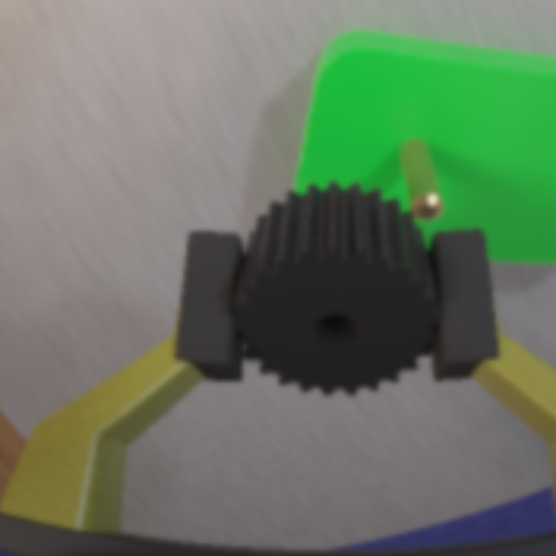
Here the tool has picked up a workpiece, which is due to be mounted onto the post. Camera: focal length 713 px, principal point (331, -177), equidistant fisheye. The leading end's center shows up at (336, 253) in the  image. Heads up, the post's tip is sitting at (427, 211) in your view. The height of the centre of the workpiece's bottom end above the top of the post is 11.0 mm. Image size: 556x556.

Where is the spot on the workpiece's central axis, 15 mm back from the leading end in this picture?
(336, 308)

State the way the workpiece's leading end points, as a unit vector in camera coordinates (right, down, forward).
[0.01, 0.00, 1.00]

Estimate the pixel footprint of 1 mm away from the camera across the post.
4.6

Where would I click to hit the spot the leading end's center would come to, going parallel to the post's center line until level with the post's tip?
(337, 220)

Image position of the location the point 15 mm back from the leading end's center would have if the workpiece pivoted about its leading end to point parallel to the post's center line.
(336, 308)

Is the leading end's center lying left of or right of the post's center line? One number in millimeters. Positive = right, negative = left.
-16.0

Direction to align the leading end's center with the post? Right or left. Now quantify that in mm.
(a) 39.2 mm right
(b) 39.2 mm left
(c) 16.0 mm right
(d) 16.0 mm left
c

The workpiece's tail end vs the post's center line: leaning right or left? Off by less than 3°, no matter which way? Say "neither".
neither

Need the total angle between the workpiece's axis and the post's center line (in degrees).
0.1°
